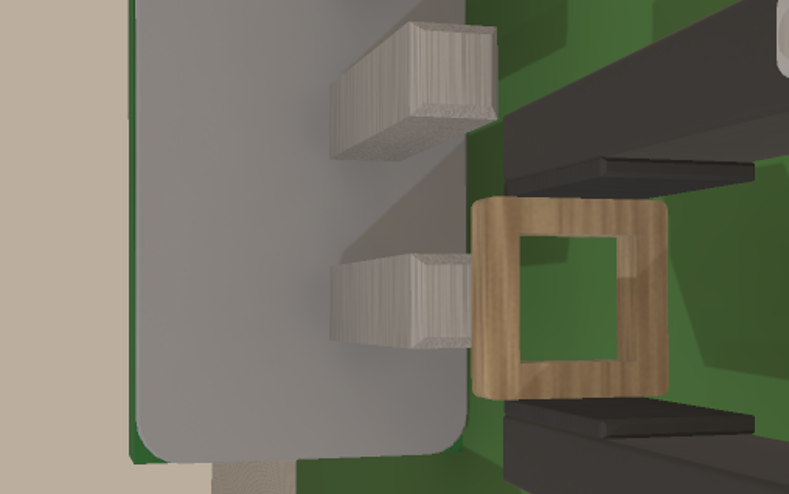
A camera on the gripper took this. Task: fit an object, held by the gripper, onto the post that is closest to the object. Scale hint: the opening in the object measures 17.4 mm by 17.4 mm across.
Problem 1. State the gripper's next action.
It's lined up and straight, so slide it straight on.
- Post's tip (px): [459, 300]
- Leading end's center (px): [560, 298]
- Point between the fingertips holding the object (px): [569, 298]
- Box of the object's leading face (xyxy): [470, 200, 647, 397]
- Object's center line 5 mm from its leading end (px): [578, 298]
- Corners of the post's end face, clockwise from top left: [425, 264], [492, 265], [493, 336], [425, 337]
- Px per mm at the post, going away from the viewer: 5.4
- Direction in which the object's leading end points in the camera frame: [-0.24, 0.01, 0.97]
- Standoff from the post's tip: 3.7 cm
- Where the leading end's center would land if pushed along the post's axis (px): [459, 301]
